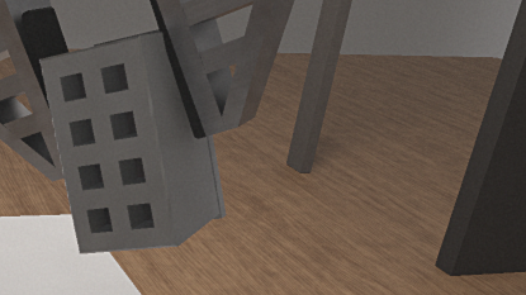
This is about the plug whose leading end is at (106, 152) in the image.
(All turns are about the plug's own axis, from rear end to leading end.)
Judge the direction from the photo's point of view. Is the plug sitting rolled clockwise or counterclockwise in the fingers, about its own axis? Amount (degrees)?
8 deg clockwise
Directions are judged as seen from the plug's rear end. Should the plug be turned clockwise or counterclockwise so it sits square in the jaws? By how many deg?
8 deg clockwise
